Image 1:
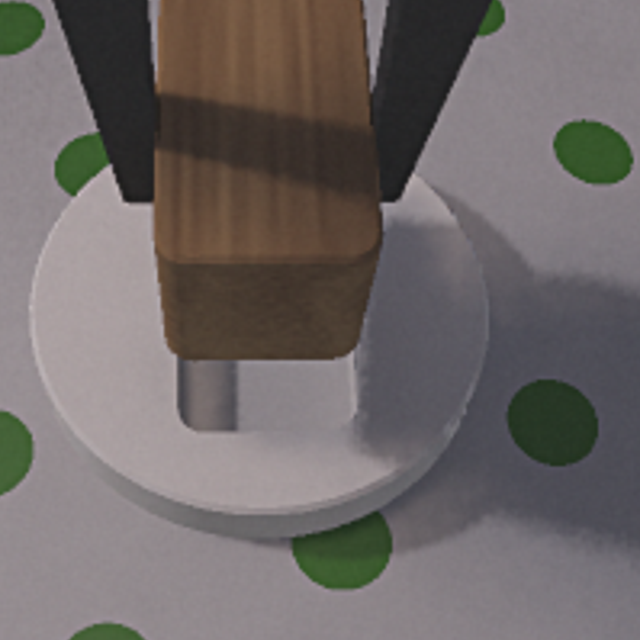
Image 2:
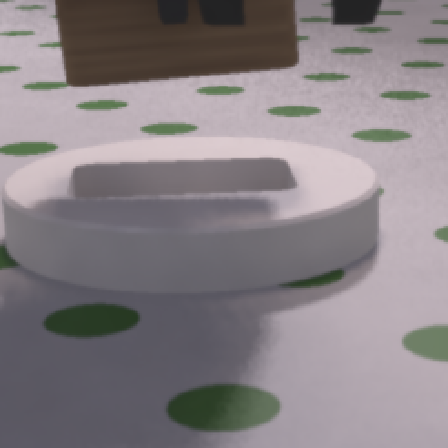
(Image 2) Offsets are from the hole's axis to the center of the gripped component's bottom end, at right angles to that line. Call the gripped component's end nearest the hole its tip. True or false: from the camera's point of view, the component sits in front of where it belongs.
False
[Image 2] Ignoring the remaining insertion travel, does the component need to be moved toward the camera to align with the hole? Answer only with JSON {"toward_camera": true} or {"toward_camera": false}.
{"toward_camera": true}
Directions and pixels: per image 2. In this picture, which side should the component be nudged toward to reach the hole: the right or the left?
It should be nudged toward the left.
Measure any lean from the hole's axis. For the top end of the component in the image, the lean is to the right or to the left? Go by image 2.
left
